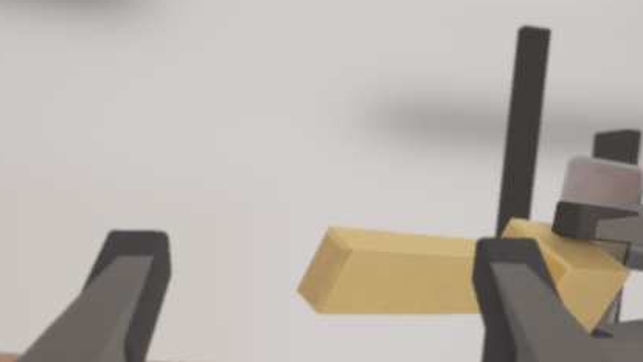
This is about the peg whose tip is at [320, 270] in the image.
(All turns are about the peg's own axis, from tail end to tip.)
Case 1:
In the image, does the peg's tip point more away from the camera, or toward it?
Toward
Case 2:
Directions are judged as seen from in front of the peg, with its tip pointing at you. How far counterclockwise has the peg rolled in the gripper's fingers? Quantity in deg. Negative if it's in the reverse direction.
-22
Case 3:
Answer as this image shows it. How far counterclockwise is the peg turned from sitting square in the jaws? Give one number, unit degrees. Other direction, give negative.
-22
